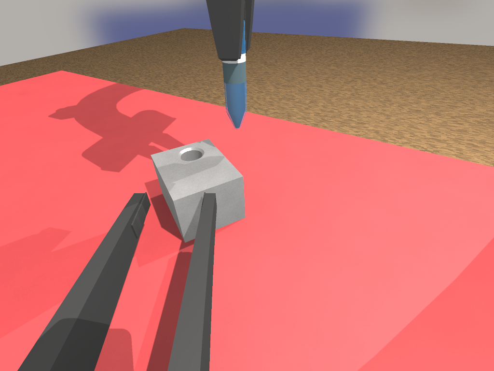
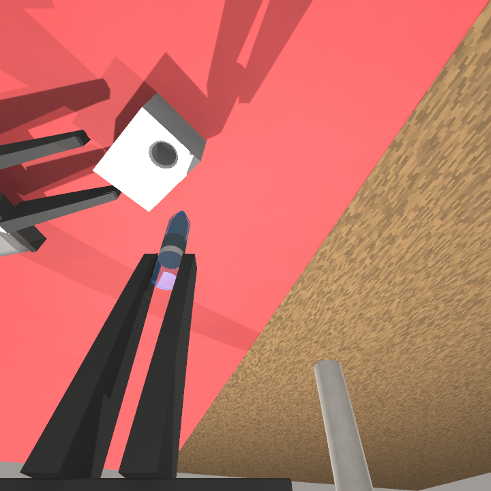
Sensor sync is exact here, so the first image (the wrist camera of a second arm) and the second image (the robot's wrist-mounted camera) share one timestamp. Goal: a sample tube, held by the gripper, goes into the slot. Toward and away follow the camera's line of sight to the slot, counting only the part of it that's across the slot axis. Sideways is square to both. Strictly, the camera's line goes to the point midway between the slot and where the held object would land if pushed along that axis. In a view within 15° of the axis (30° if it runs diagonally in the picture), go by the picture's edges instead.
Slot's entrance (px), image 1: (191, 153)
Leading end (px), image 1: (237, 128)
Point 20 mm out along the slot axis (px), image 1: (186, 128)
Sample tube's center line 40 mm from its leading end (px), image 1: (234, 66)
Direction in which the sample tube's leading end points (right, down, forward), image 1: [0.03, 0.80, 0.59]
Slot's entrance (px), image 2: (163, 155)
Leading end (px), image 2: (182, 212)
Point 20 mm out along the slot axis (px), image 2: (156, 168)
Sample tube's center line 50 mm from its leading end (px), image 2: (169, 263)
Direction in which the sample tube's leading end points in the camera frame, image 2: [-0.03, -0.65, 0.76]
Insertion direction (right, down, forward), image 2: [0.00, -0.65, 0.76]
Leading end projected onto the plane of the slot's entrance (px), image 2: (186, 199)
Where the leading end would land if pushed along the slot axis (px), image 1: (238, 150)
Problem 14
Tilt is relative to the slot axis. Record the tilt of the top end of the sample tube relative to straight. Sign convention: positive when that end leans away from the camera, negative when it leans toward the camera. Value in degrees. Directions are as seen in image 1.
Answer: 2°
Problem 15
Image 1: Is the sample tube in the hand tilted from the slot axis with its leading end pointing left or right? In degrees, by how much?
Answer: Left, 1°
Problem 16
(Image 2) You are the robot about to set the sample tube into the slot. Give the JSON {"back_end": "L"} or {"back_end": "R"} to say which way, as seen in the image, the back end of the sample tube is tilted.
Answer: {"back_end": "R"}
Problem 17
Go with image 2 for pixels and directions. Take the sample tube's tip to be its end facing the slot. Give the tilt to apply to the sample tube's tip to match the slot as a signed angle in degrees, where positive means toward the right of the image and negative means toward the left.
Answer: +2°
